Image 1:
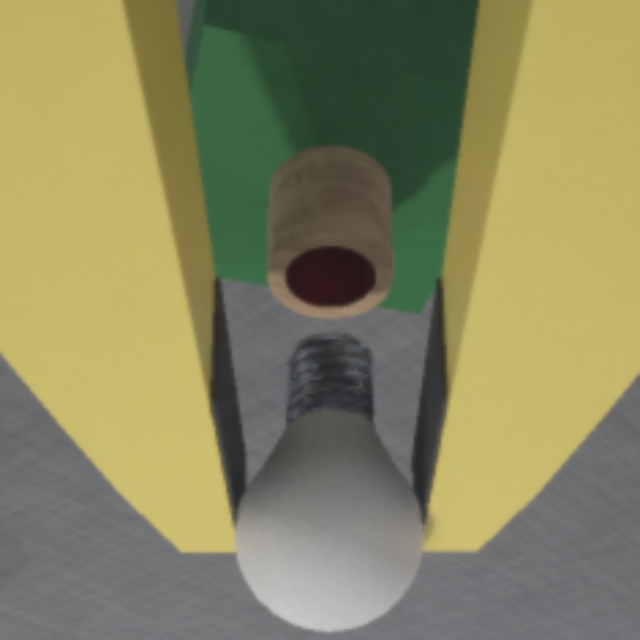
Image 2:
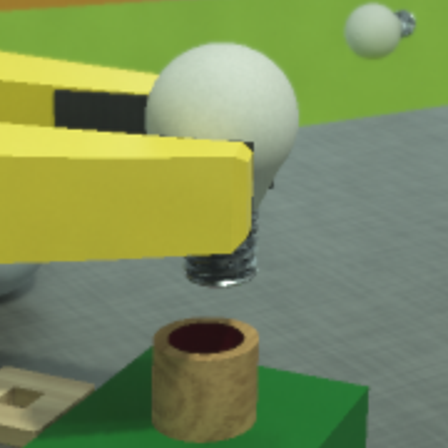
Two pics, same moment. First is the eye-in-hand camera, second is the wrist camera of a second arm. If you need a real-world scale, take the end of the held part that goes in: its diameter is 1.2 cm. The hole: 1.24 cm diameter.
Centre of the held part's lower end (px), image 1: (330, 357)
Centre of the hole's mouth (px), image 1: (330, 278)
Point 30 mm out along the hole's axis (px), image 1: (331, 475)
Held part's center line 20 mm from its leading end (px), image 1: (329, 491)
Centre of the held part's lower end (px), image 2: (219, 274)
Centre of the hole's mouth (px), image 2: (206, 337)
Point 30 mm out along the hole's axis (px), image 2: (209, 162)
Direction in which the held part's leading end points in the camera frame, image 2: [-0.07, 0.96, 0.26]
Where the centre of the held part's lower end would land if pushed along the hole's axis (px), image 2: (218, 338)
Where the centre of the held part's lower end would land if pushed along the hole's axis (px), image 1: (330, 288)

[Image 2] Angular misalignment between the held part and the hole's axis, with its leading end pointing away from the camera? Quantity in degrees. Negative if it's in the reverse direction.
1

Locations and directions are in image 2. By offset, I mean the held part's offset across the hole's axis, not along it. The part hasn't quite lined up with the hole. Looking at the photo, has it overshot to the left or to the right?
It has overshot to the right.

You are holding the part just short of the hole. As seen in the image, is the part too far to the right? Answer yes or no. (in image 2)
Yes
